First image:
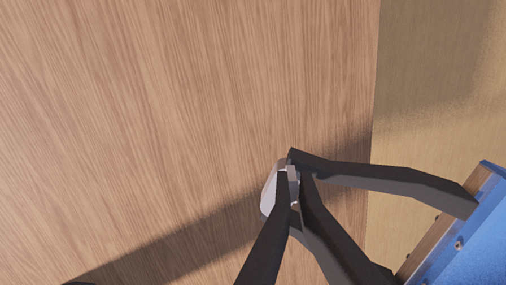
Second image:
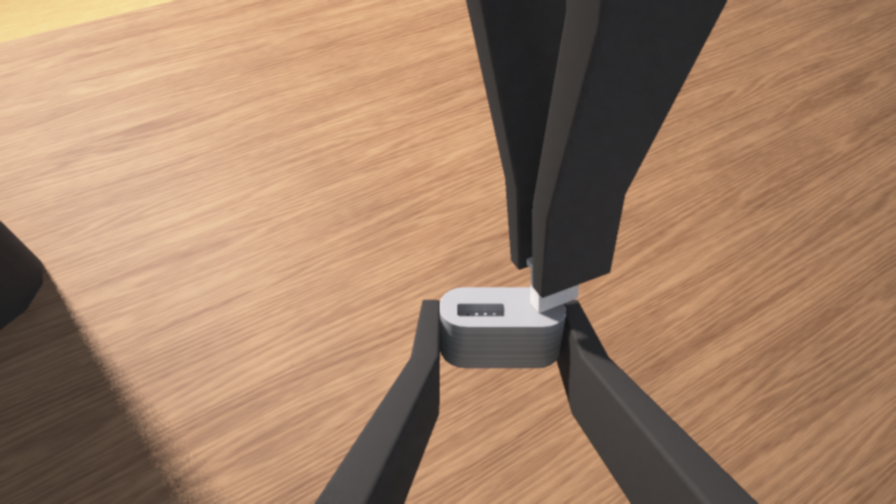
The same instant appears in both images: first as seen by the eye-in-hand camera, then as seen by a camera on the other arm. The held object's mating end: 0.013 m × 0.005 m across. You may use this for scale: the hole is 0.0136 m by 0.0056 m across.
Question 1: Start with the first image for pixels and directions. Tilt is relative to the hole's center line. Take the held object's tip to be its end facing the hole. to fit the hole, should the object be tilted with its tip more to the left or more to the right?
right
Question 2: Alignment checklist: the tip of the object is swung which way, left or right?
left
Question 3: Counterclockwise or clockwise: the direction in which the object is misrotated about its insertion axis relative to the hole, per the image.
counterclockwise
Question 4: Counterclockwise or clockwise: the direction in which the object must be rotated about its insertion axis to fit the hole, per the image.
clockwise
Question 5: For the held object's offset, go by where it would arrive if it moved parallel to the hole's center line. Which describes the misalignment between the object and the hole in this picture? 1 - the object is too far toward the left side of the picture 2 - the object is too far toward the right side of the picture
2
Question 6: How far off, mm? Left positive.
-6.3 mm
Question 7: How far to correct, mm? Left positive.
6.3 mm
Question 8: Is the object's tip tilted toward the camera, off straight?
Yes.
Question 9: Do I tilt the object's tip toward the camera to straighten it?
No.
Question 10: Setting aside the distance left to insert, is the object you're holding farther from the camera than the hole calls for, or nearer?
Nearer
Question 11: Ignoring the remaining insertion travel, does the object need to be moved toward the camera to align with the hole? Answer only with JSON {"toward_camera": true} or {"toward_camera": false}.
{"toward_camera": false}
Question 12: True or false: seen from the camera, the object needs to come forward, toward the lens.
False
